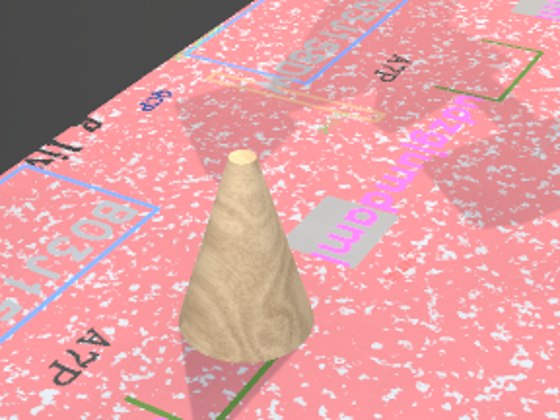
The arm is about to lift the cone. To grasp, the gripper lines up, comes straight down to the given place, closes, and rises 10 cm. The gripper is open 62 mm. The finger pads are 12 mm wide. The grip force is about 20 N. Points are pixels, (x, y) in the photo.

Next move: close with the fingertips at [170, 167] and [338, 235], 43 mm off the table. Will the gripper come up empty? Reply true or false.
false
